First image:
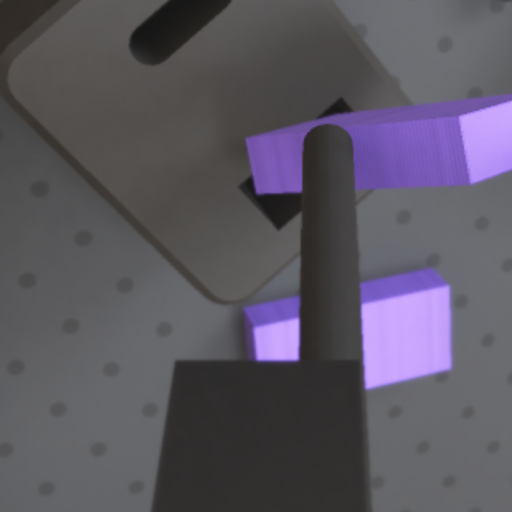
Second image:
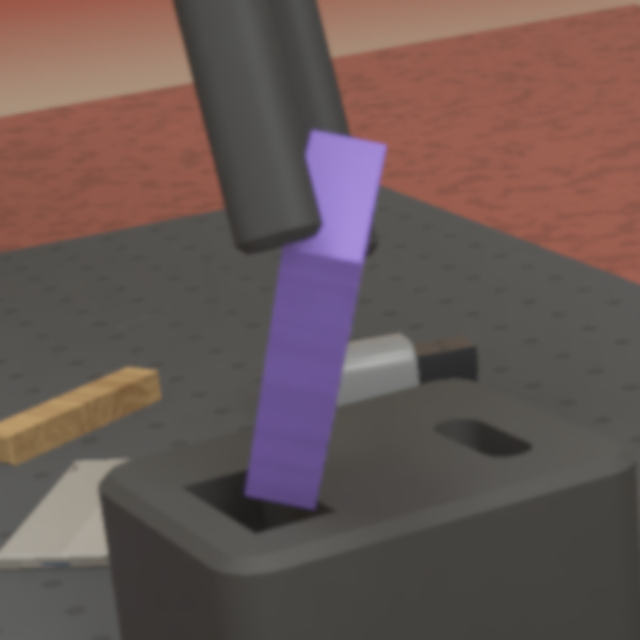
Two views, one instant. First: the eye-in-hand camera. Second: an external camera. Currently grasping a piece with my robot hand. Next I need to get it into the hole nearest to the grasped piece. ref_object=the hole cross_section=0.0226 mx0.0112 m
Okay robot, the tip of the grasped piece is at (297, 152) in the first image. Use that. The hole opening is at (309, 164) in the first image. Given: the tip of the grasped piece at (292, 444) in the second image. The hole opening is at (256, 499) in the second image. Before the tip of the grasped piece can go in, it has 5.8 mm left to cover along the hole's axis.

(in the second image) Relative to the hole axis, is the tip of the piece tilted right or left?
Left
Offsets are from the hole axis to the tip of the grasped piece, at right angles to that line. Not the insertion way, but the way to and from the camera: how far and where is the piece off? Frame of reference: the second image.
2.6 mm too far from the camera
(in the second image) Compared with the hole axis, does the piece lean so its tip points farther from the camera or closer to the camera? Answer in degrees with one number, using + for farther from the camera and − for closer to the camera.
31
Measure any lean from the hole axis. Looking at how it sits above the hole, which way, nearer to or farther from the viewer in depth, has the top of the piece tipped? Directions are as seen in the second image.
Toward the viewer
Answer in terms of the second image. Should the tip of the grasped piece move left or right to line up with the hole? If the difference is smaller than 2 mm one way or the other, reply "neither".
Left
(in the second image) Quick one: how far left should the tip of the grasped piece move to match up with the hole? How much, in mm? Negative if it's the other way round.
5.4
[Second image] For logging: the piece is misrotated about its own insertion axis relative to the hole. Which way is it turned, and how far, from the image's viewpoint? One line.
clockwise 36 degrees
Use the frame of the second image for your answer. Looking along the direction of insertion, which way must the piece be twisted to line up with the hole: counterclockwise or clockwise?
counterclockwise
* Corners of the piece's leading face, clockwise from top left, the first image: (244, 138), (336, 114), (346, 166), (255, 193)
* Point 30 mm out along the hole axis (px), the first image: (373, 235)
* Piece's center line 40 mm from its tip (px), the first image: (500, 136)
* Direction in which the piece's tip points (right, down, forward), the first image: [-0.68, 0.04, 0.73]
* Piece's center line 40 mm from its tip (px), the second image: (333, 208)
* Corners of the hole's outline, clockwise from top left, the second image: (180, 487), (258, 466), (336, 511), (255, 534)
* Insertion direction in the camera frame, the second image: [0.11, 0.92, 0.37]
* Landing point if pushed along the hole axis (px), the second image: (297, 487)
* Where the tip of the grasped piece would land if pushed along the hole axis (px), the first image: (287, 141)
